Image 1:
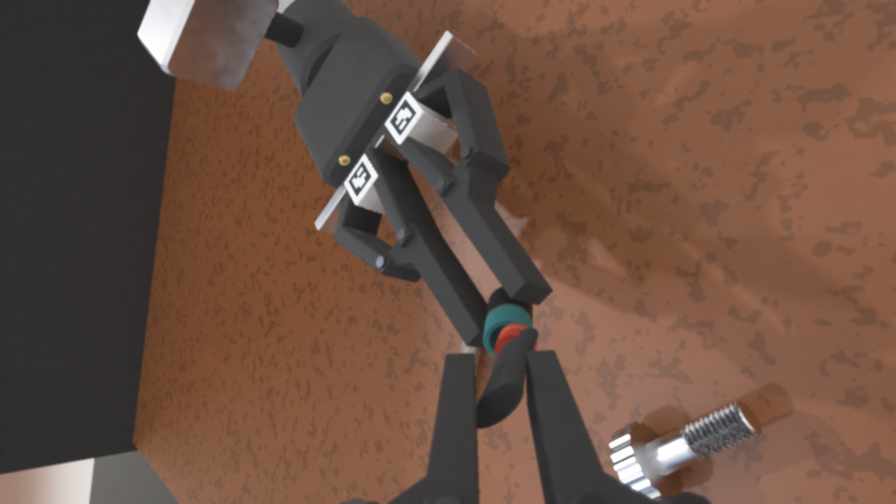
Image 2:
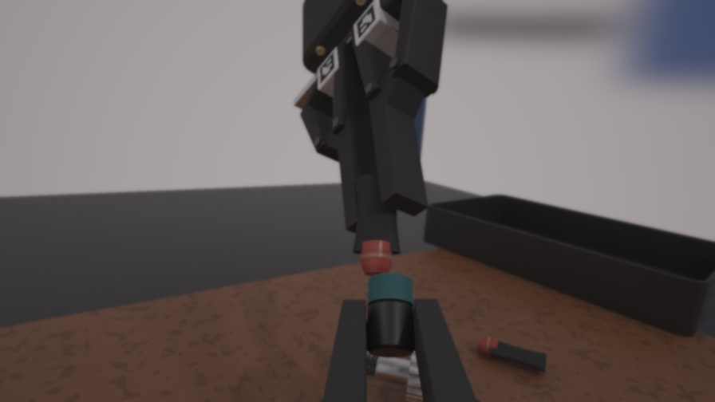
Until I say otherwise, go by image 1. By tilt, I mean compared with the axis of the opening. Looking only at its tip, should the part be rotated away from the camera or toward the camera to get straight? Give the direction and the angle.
Toward the camera, 6°
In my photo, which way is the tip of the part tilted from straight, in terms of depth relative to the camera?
Away from the camera
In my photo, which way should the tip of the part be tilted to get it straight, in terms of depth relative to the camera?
Toward the camera
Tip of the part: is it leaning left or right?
Right.
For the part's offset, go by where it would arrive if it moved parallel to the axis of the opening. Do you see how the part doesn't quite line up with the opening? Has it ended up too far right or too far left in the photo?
It's ended up too far right.
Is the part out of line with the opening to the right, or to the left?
right
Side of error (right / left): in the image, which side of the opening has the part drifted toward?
Right
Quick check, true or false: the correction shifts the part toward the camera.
False
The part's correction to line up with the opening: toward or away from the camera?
Away
